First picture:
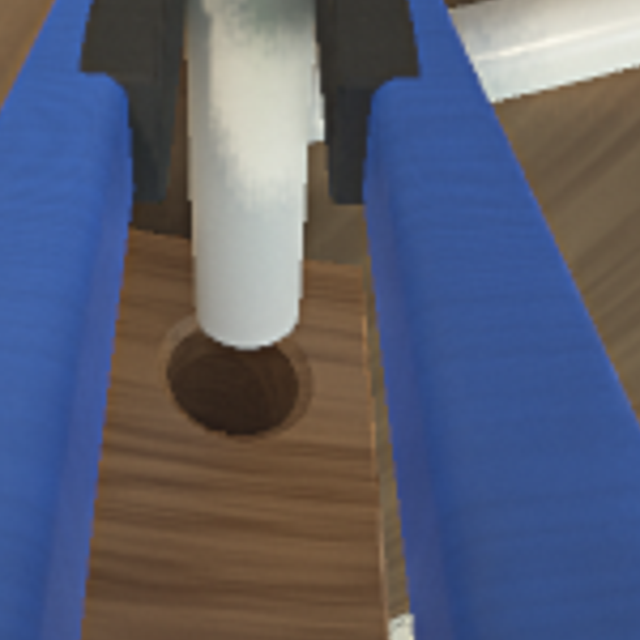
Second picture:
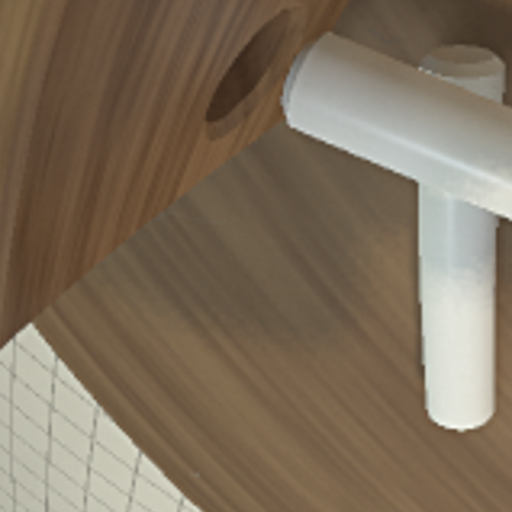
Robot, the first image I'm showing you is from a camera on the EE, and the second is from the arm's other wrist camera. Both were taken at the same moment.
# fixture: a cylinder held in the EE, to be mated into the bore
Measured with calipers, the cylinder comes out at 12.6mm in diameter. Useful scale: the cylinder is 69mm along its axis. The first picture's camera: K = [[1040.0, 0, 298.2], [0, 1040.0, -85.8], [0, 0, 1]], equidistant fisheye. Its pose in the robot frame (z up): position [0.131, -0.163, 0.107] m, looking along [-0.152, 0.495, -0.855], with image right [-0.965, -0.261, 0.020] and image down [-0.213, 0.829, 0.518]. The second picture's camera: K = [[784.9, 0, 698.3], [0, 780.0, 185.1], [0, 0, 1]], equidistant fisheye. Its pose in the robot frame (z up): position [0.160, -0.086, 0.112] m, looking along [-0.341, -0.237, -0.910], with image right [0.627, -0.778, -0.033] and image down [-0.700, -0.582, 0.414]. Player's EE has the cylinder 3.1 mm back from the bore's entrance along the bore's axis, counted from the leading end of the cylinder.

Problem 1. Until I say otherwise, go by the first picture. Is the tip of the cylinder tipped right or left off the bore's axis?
right
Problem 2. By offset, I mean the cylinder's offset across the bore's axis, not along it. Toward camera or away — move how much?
6.4 mm toward the camera.
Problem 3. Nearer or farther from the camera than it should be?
farther
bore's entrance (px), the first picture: (236, 372)
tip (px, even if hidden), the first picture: (247, 316)
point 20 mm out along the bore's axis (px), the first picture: (277, 274)
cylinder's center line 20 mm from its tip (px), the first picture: (248, 198)
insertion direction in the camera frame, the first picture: [-0.26, 0.83, 0.50]
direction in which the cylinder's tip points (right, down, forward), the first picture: [-0.04, 0.89, 0.45]
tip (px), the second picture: (300, 75)
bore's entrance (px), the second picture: (256, 72)
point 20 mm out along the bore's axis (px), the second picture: (387, 172)
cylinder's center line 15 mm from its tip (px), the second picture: (406, 120)
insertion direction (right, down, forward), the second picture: [-0.78, -0.58, -0.24]
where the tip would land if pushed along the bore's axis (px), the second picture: (281, 60)
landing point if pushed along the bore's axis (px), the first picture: (241, 330)
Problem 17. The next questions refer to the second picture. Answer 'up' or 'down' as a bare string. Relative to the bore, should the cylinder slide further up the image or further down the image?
down
